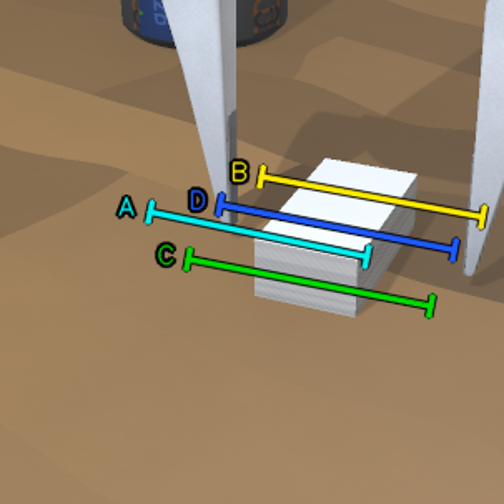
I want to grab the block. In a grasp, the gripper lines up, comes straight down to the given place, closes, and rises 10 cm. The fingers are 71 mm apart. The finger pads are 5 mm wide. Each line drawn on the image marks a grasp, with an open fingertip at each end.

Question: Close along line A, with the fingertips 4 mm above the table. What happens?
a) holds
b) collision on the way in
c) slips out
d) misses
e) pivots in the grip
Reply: b
